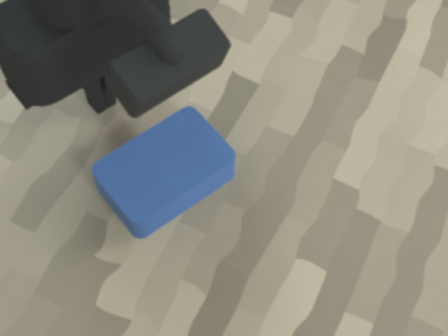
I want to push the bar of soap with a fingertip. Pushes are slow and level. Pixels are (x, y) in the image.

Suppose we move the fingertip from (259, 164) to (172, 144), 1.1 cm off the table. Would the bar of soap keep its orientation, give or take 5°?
No
